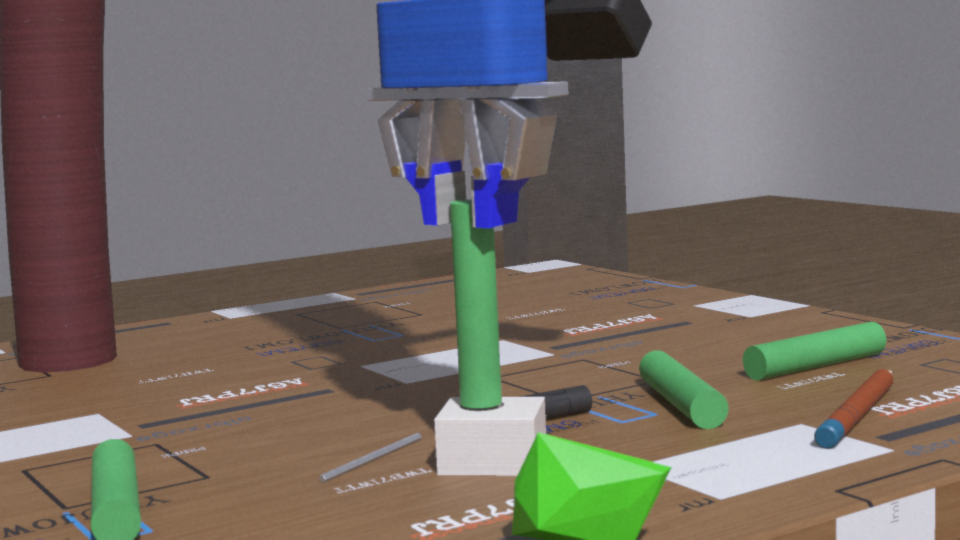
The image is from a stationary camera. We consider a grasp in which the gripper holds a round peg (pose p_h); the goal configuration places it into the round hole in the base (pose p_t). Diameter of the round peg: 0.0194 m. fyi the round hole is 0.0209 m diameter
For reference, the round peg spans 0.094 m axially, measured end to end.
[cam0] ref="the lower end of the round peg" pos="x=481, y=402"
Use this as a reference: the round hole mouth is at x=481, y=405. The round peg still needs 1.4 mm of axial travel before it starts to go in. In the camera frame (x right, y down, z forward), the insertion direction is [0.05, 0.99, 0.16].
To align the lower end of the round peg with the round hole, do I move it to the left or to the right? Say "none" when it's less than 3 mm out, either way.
none
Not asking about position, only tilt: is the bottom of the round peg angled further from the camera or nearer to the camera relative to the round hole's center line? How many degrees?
0°
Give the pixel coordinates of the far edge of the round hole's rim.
x=481, y=399
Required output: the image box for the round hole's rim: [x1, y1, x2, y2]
[459, 399, 504, 411]
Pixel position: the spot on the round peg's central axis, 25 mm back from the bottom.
x=478, y=349
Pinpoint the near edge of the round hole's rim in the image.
x=482, y=411
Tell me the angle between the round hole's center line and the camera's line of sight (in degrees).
75
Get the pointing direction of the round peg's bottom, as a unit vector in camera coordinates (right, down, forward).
[0.05, 0.99, 0.16]
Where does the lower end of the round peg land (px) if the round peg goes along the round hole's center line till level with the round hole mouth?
x=481, y=405
